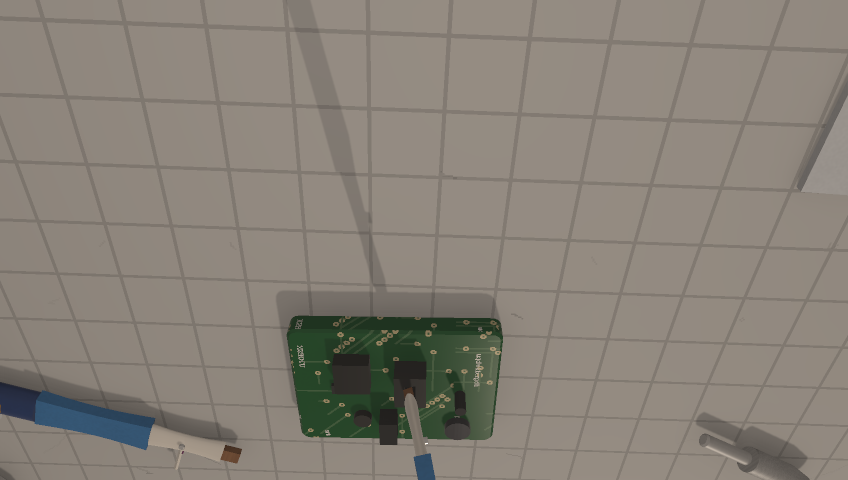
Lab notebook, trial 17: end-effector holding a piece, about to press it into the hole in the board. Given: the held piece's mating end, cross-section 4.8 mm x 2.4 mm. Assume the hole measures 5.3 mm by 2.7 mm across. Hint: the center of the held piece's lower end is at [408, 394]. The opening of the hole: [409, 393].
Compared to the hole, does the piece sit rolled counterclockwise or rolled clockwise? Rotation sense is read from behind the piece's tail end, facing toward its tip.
Counterclockwise
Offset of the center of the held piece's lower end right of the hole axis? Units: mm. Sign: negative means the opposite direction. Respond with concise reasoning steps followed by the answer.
Tip at [408, 394], hole at [409, 393]
Gap along the axis ≈ 1.4 mm
Pushed straight in, it lands at [408, 390]
Its miss has a component of 1.2 px left
Scale that way ≈ 3.9 px/mm
Offset = 1.2 / 3.9 = 0.3 mm
Answer: -0.3
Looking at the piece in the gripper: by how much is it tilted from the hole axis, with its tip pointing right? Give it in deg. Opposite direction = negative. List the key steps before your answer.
Tip at [408, 394]
20 mm back along its center line: [420, 451]
If it were straight, that would be at [406, 462]
The difference has a component of 13.9 px right
At about 4.4 px/mm, that's 13.9 / 4.4 = 3.2 mm
Its tail end leans asin(3.2 / 20) = 9° that way, so its tip points left
Answer: -9
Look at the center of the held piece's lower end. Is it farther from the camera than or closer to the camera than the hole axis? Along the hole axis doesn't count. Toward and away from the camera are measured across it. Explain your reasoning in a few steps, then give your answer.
Tip at [408, 394], hole at [409, 393]
Gap along the axis ≈ 1.4 mm
Pushed straight in, it lands at [408, 390]
Its miss has a component of 2.8 px closer to the camera
Scale that way ≈ 2.66 px/mm
Offset = 2.8 / 2.66 = 1.1 mm
Answer: Closer
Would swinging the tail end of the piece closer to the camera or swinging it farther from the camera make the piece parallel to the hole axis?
Farther
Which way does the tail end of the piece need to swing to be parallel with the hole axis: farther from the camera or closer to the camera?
Farther
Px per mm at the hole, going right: 3.9
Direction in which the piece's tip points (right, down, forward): [-0.15, -0.42, 0.89]
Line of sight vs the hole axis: 48°
